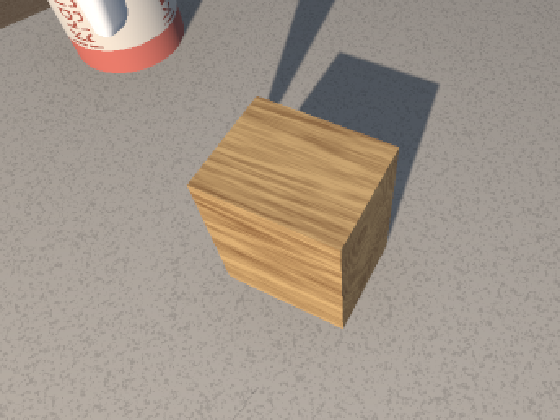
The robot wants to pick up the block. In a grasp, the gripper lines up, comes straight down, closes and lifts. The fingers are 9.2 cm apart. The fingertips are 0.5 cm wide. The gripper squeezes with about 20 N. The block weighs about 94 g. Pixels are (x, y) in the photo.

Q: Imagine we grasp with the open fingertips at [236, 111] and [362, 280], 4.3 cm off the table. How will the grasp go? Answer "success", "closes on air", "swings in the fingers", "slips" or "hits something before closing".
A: success
